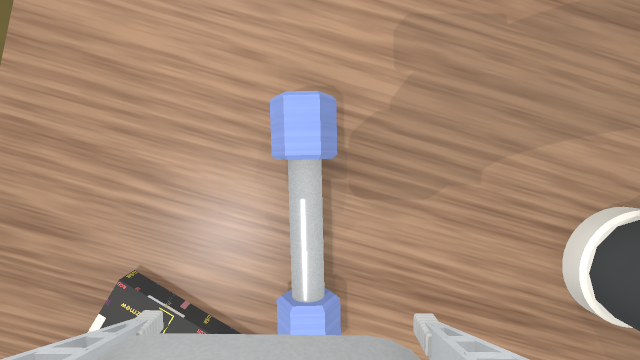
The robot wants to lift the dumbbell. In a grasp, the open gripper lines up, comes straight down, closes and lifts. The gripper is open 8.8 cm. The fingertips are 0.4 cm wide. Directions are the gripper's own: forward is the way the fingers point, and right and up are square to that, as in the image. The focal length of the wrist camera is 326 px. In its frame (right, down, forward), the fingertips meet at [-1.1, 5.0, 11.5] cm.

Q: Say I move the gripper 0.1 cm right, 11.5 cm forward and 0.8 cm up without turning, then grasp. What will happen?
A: It slips out of the fingers as they lift.

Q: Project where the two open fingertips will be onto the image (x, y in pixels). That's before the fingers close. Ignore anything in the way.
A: [242, 226] and [367, 227]
